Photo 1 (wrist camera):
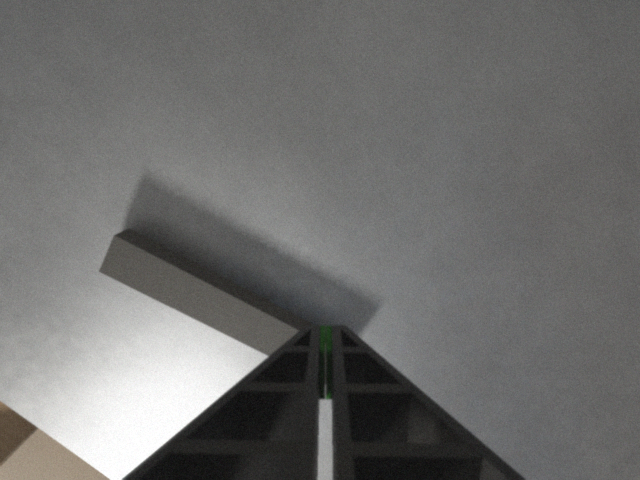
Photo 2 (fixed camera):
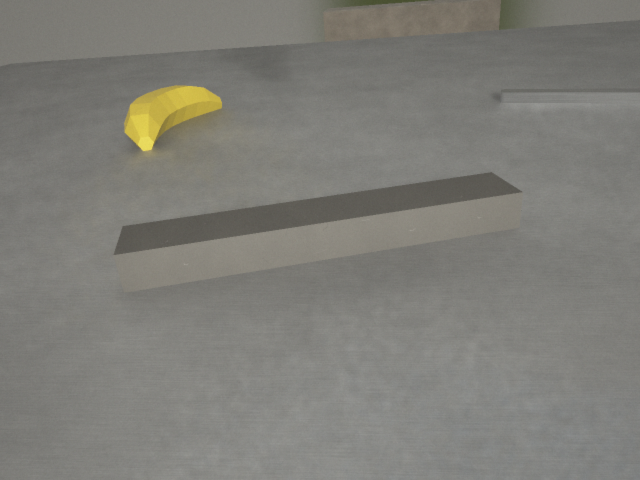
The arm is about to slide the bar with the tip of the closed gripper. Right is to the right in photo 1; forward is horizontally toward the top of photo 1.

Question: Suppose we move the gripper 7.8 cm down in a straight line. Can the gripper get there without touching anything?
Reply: Yes
